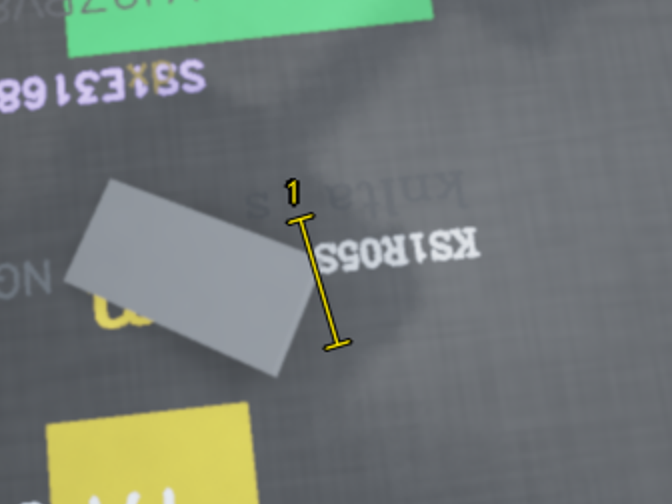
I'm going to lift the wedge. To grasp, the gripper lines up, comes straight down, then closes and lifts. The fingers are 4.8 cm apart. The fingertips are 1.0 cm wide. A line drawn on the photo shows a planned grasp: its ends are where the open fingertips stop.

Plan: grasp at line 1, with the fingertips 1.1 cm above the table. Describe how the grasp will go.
It slips out as the fingers close.
